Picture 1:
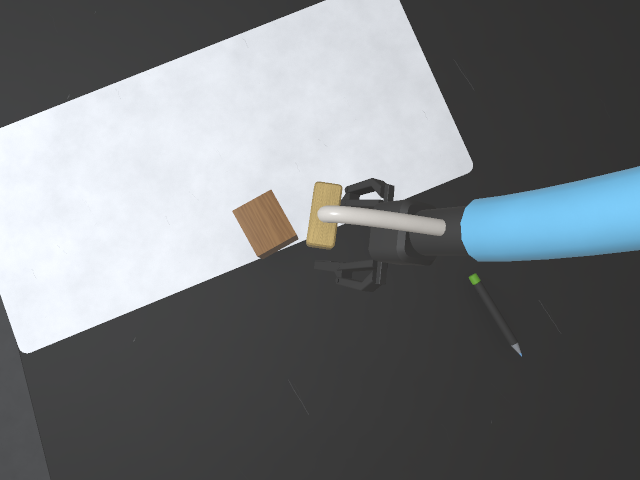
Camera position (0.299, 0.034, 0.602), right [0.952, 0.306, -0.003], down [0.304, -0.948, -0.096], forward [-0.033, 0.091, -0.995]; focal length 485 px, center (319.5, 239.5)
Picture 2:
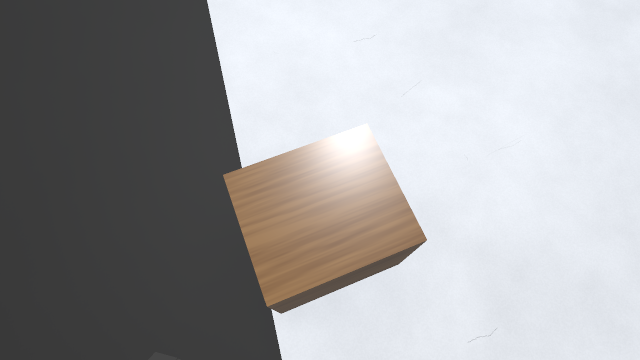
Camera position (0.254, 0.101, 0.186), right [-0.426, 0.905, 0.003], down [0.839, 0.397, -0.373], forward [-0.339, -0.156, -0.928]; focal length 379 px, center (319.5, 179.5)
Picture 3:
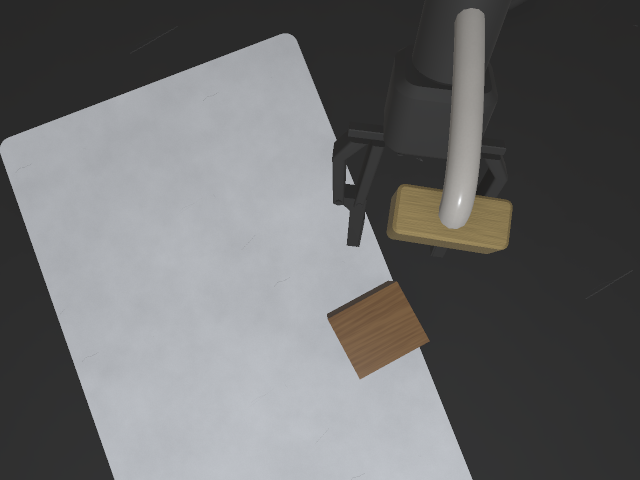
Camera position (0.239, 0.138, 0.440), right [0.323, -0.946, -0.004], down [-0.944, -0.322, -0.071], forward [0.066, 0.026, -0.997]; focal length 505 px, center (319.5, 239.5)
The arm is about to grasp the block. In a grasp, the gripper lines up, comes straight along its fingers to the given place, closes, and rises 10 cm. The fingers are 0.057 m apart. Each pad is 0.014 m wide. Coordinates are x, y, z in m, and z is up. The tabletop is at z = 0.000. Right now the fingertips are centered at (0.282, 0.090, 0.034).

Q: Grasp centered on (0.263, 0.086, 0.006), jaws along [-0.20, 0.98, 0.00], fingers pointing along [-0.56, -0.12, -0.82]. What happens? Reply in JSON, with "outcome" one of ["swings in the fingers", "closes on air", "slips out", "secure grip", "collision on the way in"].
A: {"outcome": "closes on air"}
